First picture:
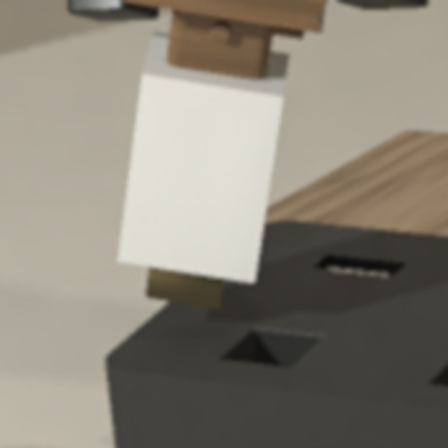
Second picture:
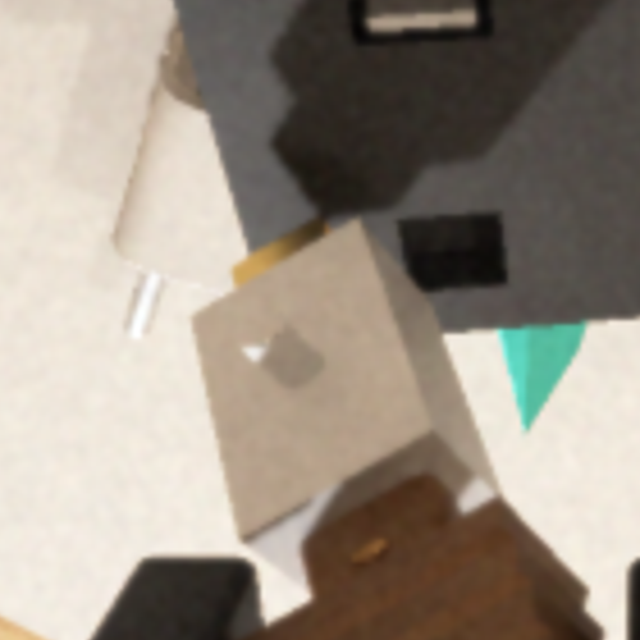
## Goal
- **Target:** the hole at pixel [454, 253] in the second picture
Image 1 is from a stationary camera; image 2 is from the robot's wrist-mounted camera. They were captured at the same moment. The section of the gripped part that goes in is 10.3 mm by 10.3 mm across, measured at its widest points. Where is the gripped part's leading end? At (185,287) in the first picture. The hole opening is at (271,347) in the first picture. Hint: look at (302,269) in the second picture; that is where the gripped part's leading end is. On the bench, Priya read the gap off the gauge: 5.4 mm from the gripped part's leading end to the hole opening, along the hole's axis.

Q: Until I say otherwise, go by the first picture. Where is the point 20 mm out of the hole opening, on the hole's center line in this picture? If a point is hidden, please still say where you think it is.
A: (258,209)
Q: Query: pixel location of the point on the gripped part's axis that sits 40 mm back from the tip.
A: (223,20)
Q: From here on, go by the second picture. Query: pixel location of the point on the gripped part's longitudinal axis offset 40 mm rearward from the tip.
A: (396,582)
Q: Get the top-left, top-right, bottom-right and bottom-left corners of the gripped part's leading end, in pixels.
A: (232,265), (317,215), (368,274), (288,321)
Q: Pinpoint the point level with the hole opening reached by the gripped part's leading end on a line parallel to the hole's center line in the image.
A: (304,233)
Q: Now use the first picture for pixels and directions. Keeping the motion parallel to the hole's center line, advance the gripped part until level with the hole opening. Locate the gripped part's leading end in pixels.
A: (188,322)
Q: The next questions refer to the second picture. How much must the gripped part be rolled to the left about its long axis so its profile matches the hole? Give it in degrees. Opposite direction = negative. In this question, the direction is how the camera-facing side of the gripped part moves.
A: -22
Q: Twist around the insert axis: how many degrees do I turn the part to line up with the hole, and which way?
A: 22°, clockwise
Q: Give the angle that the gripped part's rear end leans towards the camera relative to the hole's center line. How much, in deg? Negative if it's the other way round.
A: 3
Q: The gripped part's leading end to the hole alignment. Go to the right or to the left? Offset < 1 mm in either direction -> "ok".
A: right
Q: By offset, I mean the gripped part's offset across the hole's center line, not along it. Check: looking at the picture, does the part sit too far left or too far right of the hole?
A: Too far left
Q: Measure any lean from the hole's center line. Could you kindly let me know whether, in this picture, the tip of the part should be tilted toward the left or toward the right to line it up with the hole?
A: The tip should be tilted toward the right.
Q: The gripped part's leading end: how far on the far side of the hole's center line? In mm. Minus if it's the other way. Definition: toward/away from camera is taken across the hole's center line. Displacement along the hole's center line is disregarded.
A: -2.2
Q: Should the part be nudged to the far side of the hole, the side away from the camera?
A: Yes
